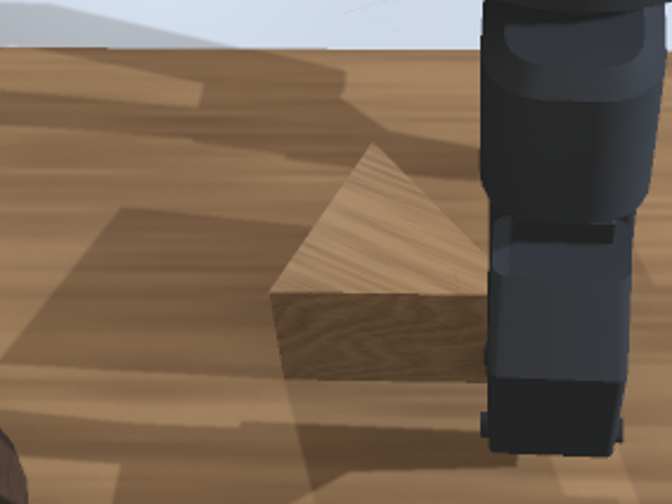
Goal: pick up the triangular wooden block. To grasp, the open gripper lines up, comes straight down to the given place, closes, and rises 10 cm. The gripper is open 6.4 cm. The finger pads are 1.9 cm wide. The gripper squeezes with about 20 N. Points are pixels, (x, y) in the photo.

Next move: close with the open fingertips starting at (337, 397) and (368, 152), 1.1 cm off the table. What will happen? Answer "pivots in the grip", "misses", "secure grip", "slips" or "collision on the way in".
secure grip
